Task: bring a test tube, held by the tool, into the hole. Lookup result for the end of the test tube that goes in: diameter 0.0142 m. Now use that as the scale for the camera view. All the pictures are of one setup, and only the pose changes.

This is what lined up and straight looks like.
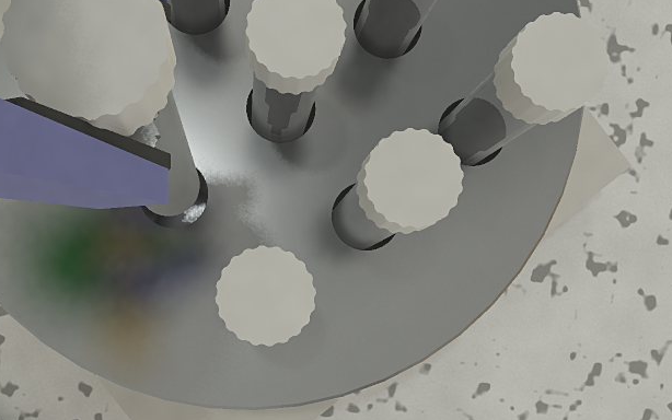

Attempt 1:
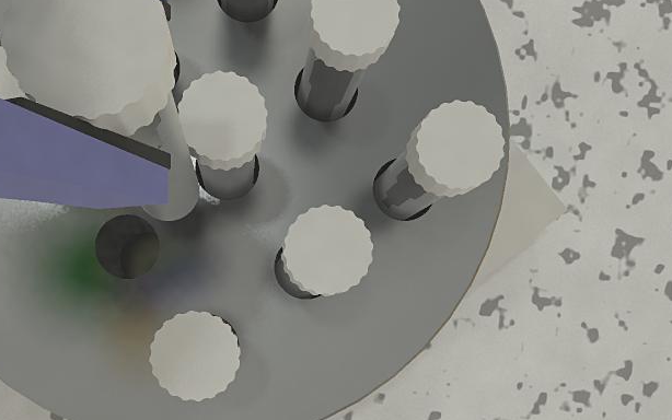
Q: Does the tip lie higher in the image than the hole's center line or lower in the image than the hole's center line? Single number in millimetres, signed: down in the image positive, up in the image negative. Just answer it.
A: -10.4

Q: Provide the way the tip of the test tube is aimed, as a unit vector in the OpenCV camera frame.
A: [-0.03, 0.01, 1.00]

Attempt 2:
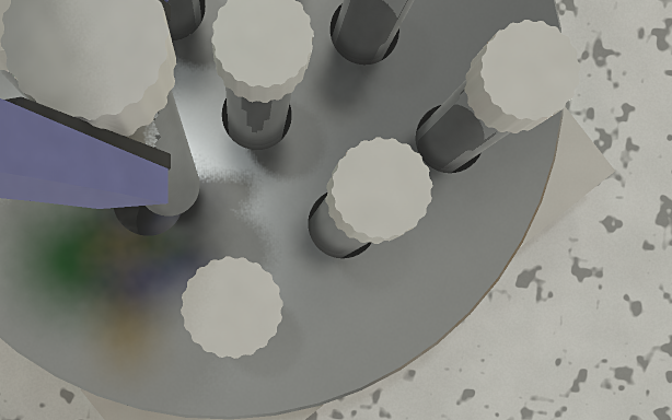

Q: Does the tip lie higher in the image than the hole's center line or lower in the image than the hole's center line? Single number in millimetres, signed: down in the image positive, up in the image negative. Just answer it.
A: -2.0

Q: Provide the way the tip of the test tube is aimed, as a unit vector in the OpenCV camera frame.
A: [-0.03, 0.00, 1.00]
